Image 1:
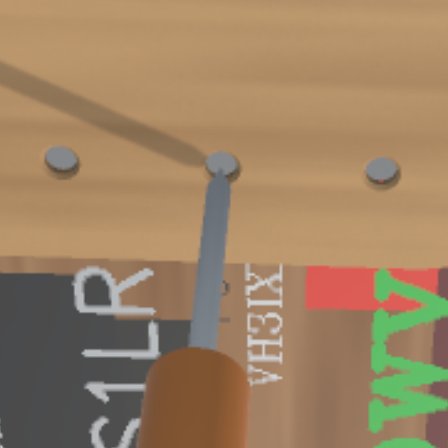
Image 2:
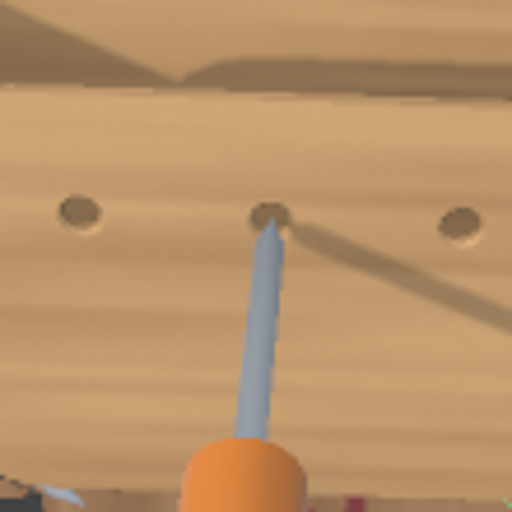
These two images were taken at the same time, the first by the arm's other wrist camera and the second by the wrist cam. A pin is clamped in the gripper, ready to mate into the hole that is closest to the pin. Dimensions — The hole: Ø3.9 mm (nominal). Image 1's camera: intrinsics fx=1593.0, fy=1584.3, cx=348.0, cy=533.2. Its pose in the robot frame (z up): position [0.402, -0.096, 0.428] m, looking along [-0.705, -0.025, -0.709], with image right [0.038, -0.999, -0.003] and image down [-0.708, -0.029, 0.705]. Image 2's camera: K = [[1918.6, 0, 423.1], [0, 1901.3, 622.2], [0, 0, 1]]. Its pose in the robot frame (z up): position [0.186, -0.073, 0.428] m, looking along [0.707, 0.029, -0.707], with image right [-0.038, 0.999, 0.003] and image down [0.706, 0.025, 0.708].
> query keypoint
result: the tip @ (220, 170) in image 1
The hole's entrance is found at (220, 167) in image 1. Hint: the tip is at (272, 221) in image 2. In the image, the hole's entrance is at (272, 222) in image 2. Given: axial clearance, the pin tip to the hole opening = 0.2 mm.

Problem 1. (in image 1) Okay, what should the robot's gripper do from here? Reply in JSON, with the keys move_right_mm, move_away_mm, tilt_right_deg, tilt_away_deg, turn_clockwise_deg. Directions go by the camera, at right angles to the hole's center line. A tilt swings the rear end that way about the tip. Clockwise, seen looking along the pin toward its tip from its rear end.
{"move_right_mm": 0.0, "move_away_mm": -0.2, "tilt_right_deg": 0, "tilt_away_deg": 0, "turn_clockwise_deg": 0}
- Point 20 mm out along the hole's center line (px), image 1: (210, 263)
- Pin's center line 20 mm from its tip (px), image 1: (210, 266)
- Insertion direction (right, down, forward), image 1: [0.00, -0.71, 0.71]
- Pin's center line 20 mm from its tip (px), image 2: (260, 337)
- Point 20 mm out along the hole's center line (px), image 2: (261, 338)
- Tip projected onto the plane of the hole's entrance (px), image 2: (272, 220)
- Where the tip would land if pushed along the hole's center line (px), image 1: (221, 169)
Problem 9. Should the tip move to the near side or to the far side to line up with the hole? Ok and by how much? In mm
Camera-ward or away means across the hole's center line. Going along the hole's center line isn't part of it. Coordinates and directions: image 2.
0.2 mm to the far side
